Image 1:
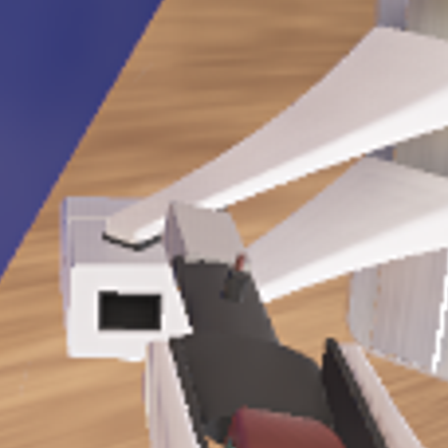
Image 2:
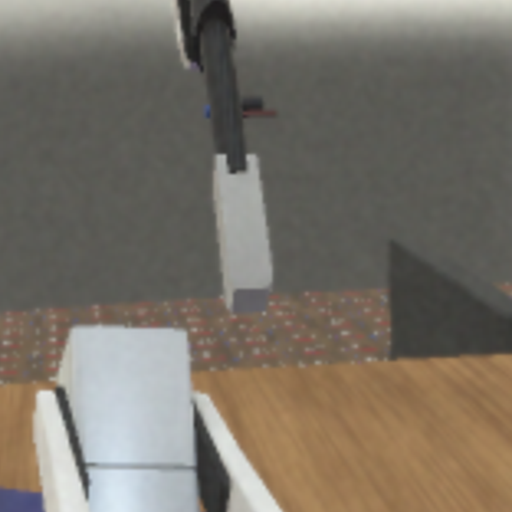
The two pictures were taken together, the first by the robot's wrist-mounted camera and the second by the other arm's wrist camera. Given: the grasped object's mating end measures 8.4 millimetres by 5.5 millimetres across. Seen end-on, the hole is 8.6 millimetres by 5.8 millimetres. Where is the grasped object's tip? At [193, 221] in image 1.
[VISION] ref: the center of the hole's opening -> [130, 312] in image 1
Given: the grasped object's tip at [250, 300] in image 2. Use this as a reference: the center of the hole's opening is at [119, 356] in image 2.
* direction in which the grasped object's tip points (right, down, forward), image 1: [0.02, -0.51, 0.86]
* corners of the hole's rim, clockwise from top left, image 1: [101, 293], [160, 294], [158, 330], [100, 329]
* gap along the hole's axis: 5.0 mm
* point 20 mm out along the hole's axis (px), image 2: [111, 225]
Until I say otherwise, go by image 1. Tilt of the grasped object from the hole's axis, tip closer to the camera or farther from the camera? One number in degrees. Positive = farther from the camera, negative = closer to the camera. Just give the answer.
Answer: 0
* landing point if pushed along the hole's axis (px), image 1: [189, 208]
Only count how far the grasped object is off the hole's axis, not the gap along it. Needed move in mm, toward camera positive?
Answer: -13.2 mm
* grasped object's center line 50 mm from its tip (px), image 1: [254, 391]
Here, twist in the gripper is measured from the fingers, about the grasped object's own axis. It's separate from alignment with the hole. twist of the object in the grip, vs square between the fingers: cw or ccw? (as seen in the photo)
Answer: cw
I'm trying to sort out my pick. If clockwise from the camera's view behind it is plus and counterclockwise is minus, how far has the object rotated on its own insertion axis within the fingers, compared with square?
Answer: 10°
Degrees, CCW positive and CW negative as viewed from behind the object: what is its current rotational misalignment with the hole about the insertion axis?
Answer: -10°
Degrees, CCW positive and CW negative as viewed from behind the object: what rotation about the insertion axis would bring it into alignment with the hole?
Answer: 10°
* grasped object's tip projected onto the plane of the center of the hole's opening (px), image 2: [253, 336]
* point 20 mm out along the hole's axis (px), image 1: [143, 375]
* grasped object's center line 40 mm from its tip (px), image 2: [217, 56]
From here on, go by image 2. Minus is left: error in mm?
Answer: 17.7 mm
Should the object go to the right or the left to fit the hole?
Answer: It should go to the left.
